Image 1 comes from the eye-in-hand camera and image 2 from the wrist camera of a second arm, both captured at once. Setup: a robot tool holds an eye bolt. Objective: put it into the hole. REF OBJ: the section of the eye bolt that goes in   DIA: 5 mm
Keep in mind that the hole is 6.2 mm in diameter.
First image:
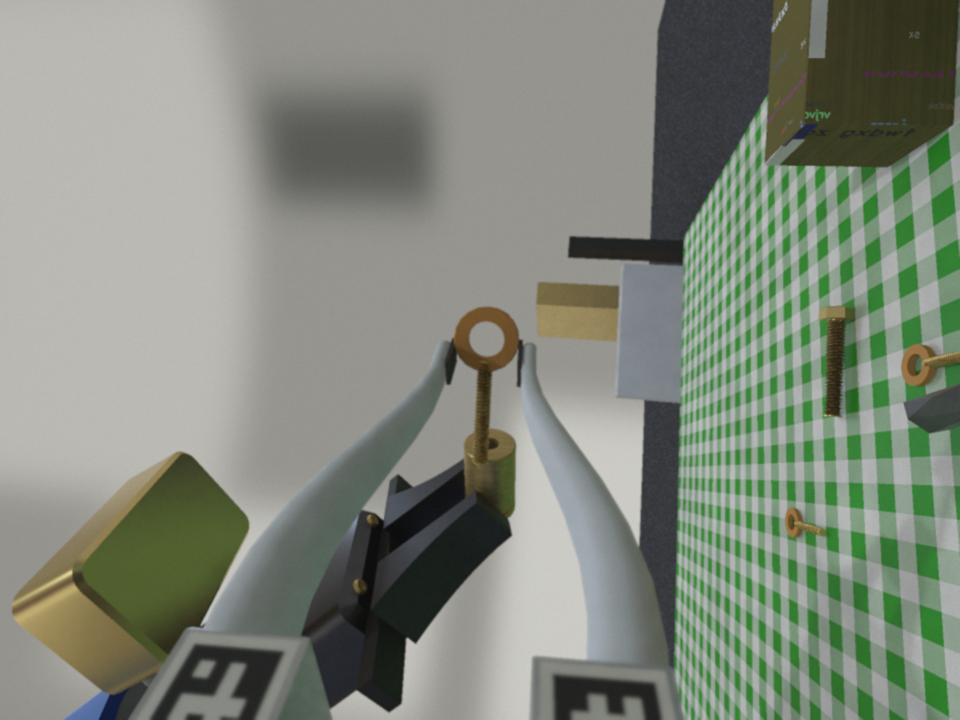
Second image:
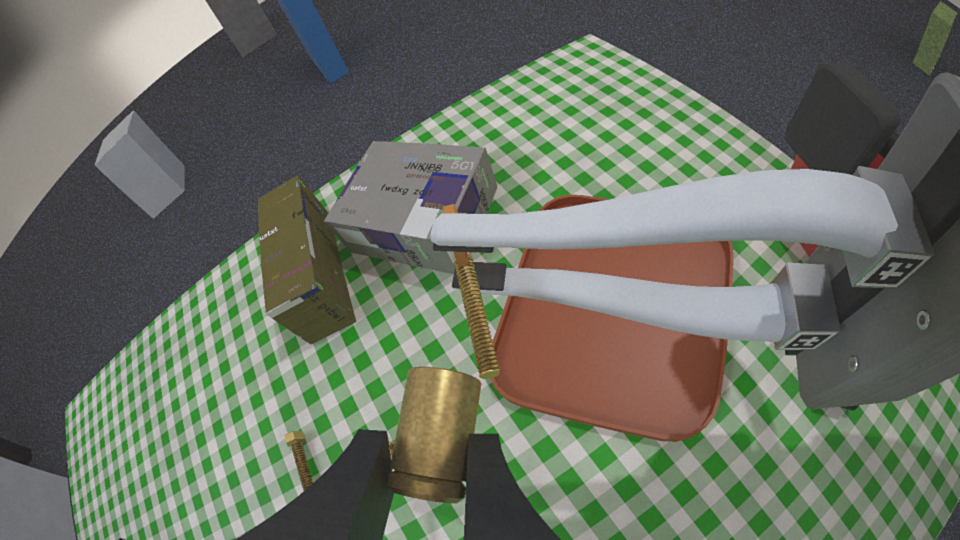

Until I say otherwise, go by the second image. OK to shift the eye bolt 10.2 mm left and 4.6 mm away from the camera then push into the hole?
Not yet. Tilt the eye bolt's rear end 19° right and 7° toward the camera, pivoting on its tip. Then make that move, and slide it straight in.
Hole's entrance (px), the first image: (489, 443)
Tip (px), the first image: (480, 462)
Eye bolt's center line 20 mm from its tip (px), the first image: (483, 399)
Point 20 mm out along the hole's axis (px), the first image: (489, 392)
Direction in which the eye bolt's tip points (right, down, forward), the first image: [-0.05, 0.99, 0.15]
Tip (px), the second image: (490, 375)
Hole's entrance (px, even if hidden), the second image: (444, 376)
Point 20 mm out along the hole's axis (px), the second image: (458, 299)
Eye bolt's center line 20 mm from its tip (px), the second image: (472, 299)
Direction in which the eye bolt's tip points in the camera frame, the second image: [0.21, 0.82, -0.54]
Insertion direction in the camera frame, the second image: [-0.14, 0.88, -0.46]
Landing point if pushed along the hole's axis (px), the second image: (489, 379)
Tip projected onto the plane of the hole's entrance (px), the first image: (480, 465)
